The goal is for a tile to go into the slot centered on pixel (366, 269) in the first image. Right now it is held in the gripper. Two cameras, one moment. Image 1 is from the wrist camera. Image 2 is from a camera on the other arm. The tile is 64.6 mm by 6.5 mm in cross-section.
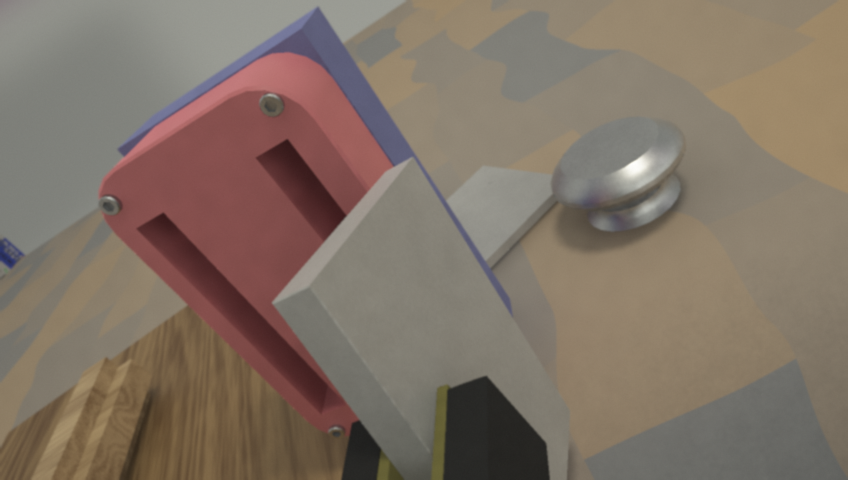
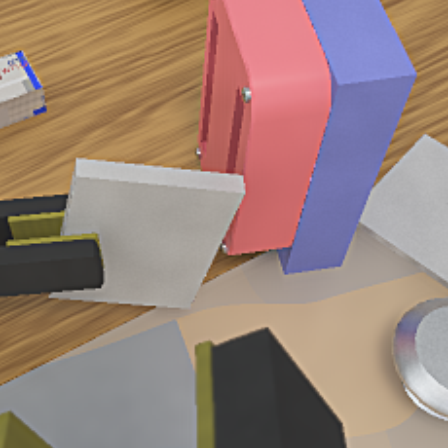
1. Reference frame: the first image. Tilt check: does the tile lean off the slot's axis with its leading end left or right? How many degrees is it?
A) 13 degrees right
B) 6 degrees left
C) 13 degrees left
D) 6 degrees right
A
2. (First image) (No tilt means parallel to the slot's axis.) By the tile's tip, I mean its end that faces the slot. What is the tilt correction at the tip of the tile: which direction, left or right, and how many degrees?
Left, 13°
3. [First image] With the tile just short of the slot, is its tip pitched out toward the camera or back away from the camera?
Back away from the camera
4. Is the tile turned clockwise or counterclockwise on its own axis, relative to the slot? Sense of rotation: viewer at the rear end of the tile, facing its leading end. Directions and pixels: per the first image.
Counterclockwise
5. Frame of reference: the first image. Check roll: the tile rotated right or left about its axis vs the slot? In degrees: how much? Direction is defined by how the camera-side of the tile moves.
2 degrees left
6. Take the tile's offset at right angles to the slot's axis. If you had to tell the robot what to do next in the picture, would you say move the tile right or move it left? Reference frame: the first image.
I'd say move it left.
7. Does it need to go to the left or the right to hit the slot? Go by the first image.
left
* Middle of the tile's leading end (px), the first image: (483, 297)
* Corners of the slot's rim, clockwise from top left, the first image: (255, 157), (287, 138), (456, 358), (428, 370)
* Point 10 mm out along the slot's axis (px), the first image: (362, 297)
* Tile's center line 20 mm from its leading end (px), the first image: (465, 357)
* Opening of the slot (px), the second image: (231, 165)
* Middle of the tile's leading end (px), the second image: (213, 248)
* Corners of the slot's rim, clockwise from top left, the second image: (237, 85), (244, 106), (225, 231), (220, 213)
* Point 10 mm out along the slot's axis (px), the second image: (199, 170)
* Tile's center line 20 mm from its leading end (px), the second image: (150, 242)
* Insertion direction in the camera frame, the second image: [0.99, -0.14, 0.05]
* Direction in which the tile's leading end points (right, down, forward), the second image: [0.99, 0.10, 0.13]
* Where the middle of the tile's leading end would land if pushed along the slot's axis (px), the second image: (243, 243)
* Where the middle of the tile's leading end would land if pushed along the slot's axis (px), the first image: (480, 270)
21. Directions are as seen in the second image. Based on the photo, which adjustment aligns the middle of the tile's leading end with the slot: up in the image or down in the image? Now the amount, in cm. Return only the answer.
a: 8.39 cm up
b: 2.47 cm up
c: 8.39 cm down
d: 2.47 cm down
b
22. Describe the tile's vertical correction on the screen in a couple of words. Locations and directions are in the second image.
Move it up
